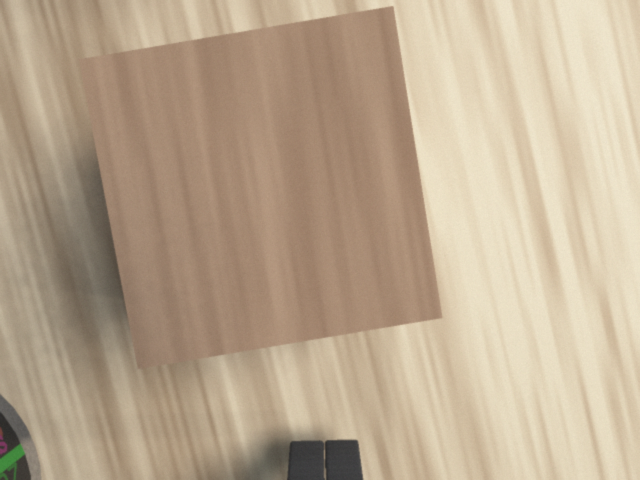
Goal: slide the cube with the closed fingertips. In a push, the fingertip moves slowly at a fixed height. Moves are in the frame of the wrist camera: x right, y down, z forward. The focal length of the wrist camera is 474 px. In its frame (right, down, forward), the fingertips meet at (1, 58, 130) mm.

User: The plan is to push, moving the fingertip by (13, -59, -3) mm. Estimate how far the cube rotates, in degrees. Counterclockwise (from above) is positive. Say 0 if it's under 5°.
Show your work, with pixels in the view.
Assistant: The push goes from (324, 450) to (372, 234).
In the view, it goes mostly up.
The center of mass is at (277, 197). Projected to the push's height, it's at (281, 199).
The push's line passes right of the center of mass.
Pushing up, right of the center of mass, turns it counterclockwise.
Answer: 21
